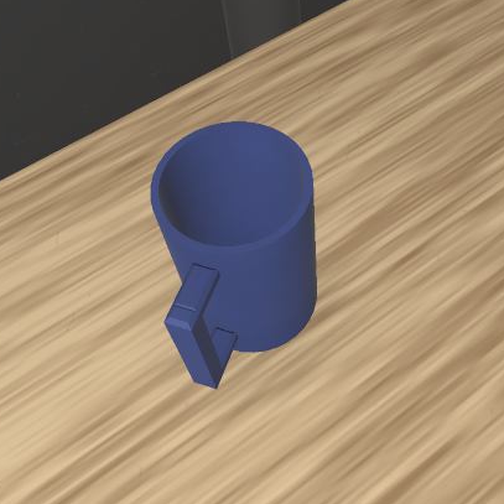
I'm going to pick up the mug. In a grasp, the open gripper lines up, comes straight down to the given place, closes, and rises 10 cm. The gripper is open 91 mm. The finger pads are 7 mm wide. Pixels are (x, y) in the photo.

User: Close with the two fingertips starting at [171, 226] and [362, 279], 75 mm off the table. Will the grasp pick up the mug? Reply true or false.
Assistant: false
